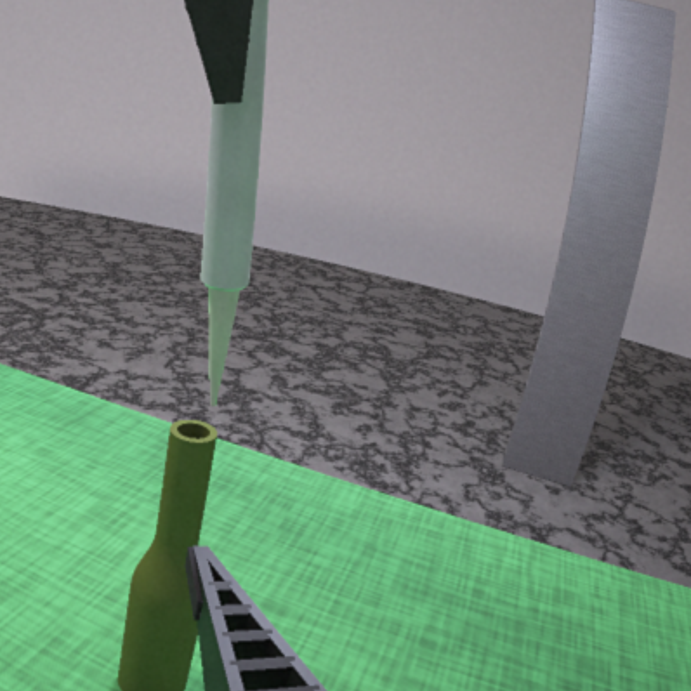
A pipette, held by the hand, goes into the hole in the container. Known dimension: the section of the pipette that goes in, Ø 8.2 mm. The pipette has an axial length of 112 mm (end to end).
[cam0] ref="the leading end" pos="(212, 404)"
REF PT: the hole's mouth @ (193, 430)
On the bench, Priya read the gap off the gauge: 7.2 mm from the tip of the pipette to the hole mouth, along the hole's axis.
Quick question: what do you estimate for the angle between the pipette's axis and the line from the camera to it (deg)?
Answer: 62 degrees

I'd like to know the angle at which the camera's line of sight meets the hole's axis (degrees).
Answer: 63 degrees

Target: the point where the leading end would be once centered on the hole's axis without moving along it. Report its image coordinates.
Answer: (197, 406)

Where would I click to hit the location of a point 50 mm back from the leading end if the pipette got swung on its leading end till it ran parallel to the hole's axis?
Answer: (237, 220)

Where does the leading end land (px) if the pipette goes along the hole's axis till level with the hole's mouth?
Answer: (209, 428)

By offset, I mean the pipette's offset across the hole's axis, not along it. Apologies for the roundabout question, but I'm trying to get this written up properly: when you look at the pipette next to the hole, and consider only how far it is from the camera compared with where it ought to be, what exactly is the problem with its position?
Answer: It's too far from the camera

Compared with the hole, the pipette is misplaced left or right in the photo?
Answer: Right

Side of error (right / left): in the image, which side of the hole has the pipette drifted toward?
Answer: Right

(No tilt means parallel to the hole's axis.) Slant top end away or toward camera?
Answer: away
